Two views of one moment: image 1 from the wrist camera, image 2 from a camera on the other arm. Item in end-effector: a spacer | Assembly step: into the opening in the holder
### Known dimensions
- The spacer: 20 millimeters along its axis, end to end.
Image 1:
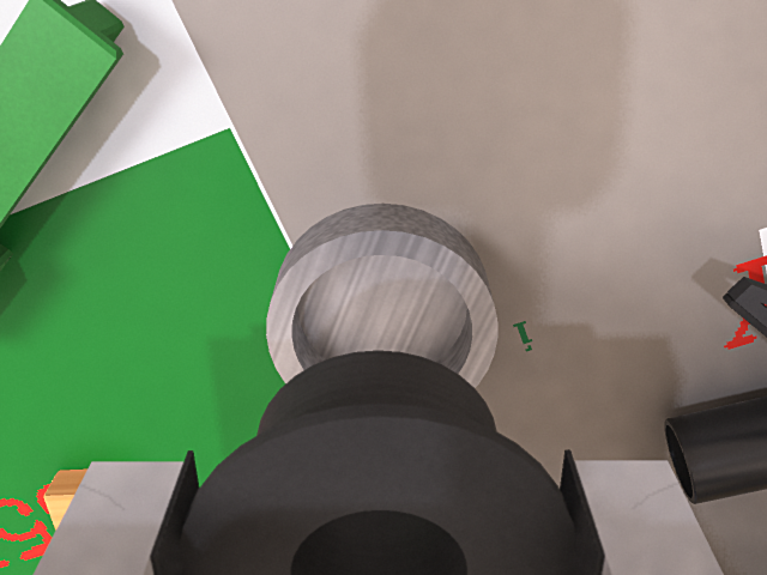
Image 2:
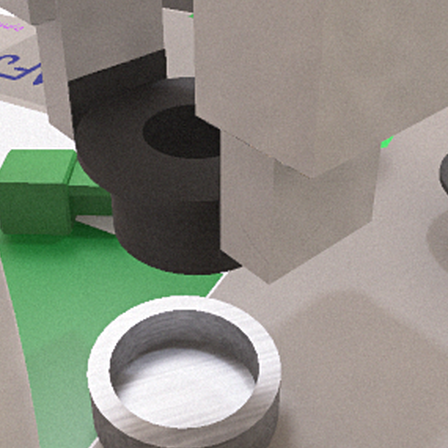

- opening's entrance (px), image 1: (382, 336)
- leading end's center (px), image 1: (377, 451)
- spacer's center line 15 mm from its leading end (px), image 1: (378, 538)
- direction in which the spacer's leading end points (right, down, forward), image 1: [-0.02, -0.46, 0.89]
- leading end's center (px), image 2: (195, 218)
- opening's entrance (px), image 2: (183, 363)
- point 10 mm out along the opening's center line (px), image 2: (182, 329)
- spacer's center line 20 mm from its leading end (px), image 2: (195, 131)
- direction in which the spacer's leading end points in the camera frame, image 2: [0.02, 0.87, 0.49]
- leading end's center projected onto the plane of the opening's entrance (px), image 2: (198, 351)
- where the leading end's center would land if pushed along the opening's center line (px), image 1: (379, 314)

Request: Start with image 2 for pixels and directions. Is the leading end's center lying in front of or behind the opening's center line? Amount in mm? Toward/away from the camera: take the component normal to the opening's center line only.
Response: behind, 3.1 mm

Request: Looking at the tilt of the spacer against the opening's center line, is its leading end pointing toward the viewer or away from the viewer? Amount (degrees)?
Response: away, 1°

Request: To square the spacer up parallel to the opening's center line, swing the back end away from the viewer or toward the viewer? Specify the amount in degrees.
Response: away, 1°

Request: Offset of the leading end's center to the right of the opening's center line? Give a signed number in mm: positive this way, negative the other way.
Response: +3.4

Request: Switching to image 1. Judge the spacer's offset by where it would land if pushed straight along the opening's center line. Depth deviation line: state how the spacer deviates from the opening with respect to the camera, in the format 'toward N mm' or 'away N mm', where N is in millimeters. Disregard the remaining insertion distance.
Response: toward 4.6 mm

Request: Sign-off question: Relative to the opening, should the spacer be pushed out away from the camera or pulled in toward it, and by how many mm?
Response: Out away from the camera, 4.6 mm

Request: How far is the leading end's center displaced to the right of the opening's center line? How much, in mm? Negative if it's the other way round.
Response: -0.4

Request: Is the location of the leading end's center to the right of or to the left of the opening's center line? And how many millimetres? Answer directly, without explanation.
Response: left, 0.4 mm
